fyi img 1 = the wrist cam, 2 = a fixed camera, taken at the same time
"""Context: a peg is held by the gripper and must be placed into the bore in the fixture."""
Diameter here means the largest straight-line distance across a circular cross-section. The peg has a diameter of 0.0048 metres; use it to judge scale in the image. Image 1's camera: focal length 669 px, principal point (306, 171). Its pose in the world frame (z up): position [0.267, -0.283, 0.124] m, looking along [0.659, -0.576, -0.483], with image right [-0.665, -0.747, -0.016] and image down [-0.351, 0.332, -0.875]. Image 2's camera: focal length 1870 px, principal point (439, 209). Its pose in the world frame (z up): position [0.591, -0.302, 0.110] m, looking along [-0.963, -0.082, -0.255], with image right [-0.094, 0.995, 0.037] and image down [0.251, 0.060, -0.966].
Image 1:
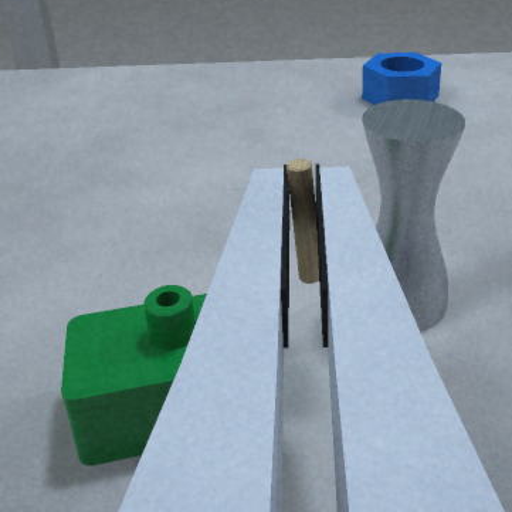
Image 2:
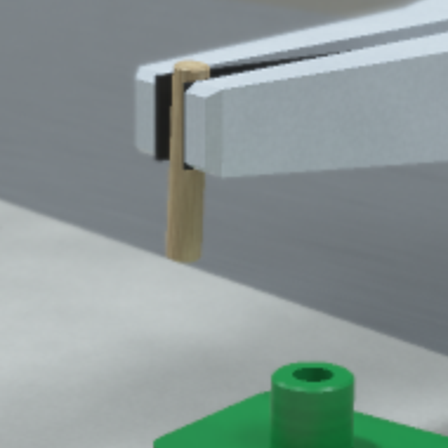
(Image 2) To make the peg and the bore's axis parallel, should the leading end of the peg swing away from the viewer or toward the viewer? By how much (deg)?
3.2° toward

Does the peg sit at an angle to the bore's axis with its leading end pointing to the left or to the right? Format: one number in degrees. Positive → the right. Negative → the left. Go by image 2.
-2.2

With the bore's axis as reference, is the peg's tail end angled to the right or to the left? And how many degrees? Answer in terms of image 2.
2.2° right

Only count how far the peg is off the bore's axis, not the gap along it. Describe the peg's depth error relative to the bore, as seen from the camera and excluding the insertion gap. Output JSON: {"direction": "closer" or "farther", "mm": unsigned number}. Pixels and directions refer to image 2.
{"direction": "farther", "mm": 26.3}

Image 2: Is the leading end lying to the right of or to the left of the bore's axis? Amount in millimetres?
16.9 mm left
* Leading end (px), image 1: (310, 277)
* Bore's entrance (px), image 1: (167, 298)
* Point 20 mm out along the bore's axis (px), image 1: (156, 221)
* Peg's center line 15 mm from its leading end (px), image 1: (304, 217)
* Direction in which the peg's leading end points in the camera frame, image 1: [0.08, 0.87, 0.48]
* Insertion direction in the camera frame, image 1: [0.02, 0.88, 0.48]
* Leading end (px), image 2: (183, 257)
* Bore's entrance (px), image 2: (313, 374)
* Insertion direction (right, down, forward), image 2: [-0.04, 0.97, 0.25]
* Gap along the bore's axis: 7.3 mm
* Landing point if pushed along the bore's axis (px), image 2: (183, 308)
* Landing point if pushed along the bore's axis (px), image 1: (311, 304)
